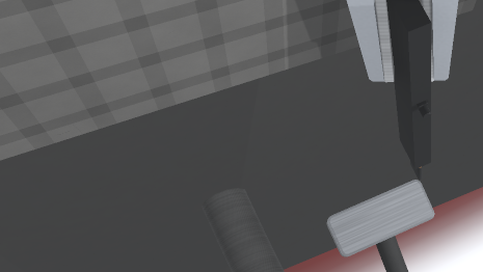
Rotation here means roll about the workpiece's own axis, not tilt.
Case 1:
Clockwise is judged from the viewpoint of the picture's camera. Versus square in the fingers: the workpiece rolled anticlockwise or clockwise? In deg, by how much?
anticlockwise, 24.4 degrees
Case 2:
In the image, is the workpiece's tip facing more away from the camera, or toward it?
away
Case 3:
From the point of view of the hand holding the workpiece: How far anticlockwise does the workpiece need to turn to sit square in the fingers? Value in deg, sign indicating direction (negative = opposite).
-24.4
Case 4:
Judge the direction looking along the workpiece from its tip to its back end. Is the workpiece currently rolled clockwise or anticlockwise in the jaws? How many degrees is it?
clockwise, 24.4 degrees
